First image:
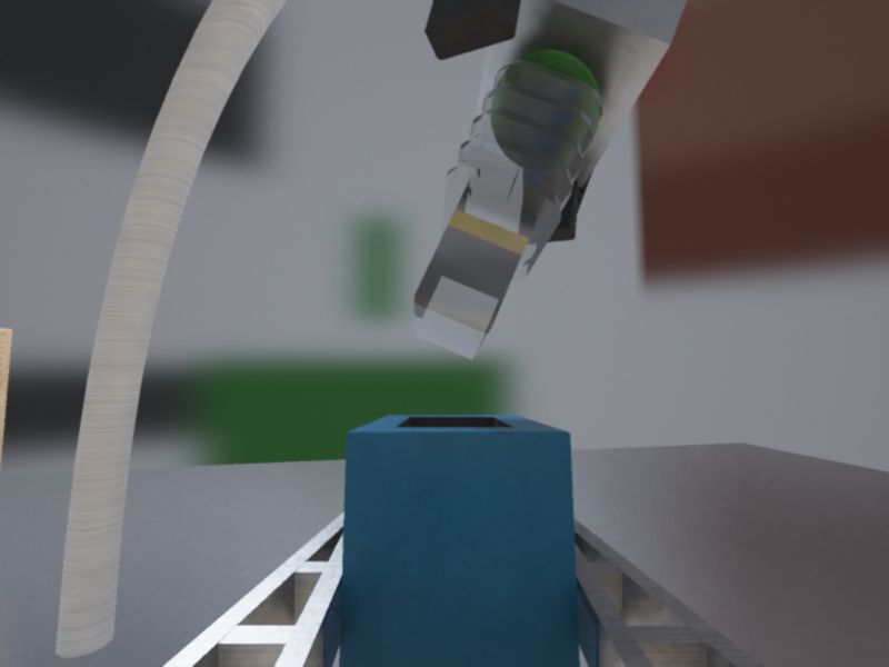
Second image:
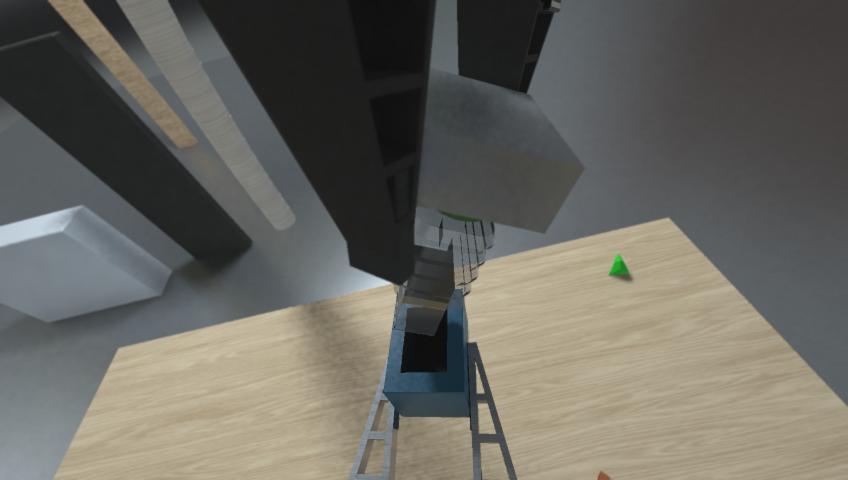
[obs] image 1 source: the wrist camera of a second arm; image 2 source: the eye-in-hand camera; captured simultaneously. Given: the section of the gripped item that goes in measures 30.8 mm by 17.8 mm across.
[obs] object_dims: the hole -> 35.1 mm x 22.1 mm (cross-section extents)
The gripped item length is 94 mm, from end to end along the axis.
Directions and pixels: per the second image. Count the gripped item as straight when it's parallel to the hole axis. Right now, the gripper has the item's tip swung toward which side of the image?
Left
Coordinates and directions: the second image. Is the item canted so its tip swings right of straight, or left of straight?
Left
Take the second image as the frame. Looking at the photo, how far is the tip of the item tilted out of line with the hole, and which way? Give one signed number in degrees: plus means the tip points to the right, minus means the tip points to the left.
-24°
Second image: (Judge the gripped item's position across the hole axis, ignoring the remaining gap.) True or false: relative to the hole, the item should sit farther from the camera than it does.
False
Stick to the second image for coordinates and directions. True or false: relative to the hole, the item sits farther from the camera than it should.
True
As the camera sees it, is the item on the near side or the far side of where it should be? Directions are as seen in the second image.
the far side
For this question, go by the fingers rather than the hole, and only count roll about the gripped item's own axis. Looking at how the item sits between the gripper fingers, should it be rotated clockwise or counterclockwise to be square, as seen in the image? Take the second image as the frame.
Clockwise
